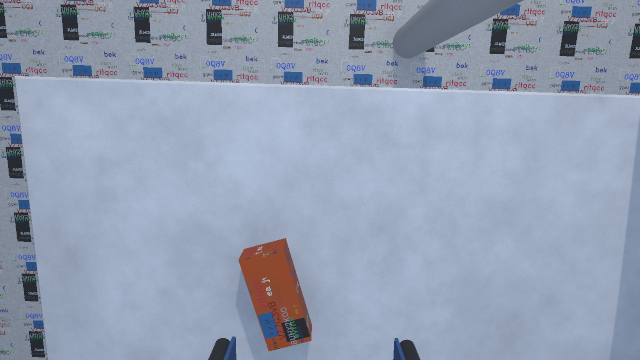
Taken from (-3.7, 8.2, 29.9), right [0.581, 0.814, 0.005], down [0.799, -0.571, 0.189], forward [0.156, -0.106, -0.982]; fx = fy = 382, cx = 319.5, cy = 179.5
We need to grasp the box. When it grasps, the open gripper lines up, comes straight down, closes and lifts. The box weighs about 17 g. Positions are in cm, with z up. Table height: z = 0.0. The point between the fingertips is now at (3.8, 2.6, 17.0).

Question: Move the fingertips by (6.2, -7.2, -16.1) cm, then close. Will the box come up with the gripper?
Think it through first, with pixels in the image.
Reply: Open fingertips: (254, 332) and (325, 332)
Their height above the table: 0.9 cm
Way in: clear.
The fingers overlap it by 1.5 cm from their tips.
Width at the pads: 3.8 cm
Once gripped, the pads press on it about 10° from head-on.
Weight: about 17 g
Center of mass: (277, 294), 3.6 cm horizontally from the middle of where it's gripped
The pads can hold that.
Answer: Yes

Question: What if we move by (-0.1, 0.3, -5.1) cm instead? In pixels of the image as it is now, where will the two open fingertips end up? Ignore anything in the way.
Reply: (262, 289) and (378, 290)

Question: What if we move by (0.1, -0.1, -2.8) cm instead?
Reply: (248, 320) and (379, 322)

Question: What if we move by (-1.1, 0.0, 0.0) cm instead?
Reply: (217, 335) and (376, 337)

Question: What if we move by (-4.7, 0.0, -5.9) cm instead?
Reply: (204, 216) and (320, 217)

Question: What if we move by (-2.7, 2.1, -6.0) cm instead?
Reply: (260, 223) and (375, 225)
